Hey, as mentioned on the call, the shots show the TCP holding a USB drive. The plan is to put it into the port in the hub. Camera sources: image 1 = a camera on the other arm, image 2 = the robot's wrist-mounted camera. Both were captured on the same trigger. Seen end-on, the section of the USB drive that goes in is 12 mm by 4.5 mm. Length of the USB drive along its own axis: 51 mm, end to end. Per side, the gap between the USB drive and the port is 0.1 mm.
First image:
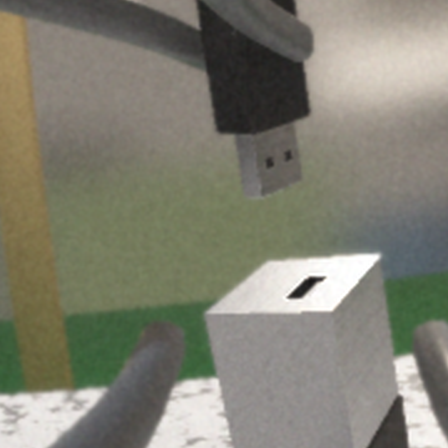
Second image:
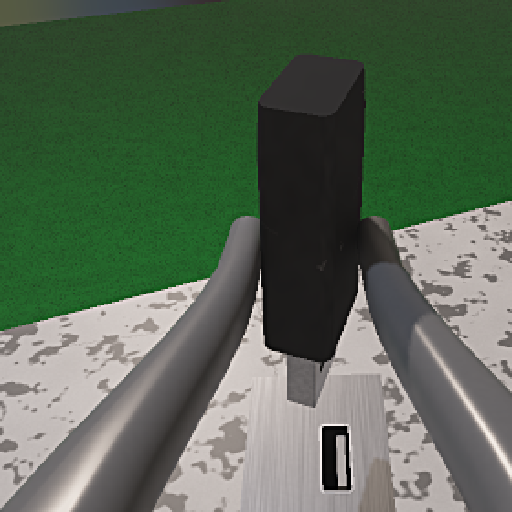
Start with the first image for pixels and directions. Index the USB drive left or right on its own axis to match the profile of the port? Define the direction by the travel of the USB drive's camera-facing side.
Right
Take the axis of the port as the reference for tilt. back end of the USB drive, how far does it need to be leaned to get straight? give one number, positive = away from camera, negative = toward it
+2°
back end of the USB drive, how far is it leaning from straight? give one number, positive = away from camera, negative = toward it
-2°
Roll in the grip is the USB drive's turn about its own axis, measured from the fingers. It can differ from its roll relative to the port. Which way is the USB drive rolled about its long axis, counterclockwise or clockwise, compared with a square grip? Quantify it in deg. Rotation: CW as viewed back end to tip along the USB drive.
18 deg clockwise
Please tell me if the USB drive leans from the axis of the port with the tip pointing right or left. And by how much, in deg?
1 deg left
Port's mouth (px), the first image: (307, 287)
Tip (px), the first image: (274, 189)
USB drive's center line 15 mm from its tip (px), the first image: (262, 108)
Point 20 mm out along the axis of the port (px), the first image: (290, 183)
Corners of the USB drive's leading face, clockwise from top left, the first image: (243, 197), (285, 180), (303, 181), (261, 198)
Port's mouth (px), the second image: (335, 457)
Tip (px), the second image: (313, 374)
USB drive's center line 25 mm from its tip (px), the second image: (313, 248)
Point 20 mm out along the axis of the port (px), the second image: (333, 369)
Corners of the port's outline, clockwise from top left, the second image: (321, 426), (348, 425), (351, 490), (322, 491)
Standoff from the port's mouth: 19.2 mm
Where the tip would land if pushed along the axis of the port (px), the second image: (316, 459)
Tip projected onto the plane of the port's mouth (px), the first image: (291, 288)
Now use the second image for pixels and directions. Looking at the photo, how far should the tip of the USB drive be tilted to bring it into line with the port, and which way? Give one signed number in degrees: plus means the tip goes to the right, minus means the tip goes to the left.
2°
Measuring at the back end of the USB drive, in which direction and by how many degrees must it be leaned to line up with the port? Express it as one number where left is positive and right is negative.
+2°
